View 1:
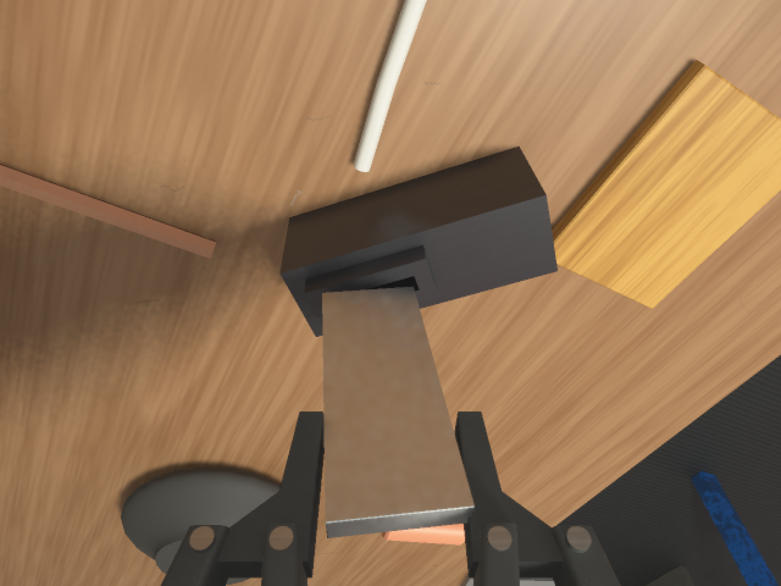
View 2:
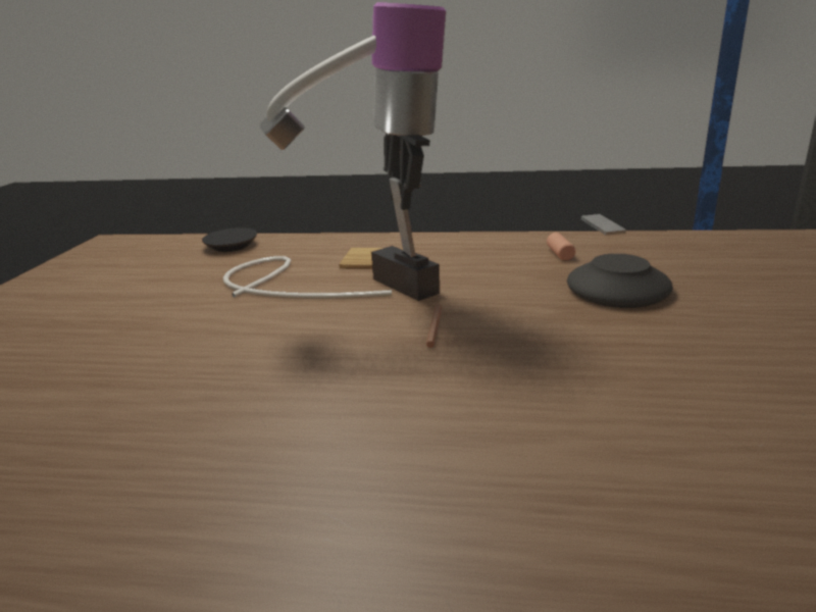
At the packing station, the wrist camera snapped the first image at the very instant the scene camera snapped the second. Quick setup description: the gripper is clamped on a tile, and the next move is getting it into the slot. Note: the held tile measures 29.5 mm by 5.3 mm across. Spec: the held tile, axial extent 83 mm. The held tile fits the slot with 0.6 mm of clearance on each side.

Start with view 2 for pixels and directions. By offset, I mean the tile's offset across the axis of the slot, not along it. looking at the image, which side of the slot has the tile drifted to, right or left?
left
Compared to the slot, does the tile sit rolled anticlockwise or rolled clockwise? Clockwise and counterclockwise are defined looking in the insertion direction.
Clockwise
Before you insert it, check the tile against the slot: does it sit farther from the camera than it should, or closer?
Closer
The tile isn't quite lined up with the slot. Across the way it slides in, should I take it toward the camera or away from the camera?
away
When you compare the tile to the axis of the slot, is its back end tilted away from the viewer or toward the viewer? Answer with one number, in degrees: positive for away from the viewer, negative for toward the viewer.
1
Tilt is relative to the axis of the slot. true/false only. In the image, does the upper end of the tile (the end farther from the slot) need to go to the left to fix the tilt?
false
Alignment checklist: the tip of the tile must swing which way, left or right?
left
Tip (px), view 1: (368, 296)
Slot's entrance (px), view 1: (372, 296)
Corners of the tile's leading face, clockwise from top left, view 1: (322, 292), (413, 286), (413, 299), (323, 306)
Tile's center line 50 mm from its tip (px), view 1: (384, 405)
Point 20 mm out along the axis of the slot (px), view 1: (374, 337)
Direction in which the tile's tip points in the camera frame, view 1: [-0.11, -0.54, 0.84]
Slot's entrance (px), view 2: (411, 254)
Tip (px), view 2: (409, 253)
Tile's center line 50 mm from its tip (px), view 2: (401, 209)
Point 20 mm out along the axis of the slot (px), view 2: (410, 237)
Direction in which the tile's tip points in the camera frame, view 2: [0.17, 0.91, 0.39]
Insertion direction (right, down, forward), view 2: [0.05, 0.91, 0.41]
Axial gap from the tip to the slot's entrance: 2.9 mm
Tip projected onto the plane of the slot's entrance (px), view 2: (409, 255)
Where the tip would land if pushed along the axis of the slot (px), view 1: (368, 290)
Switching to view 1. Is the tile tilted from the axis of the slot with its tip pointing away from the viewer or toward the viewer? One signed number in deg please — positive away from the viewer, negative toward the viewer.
6
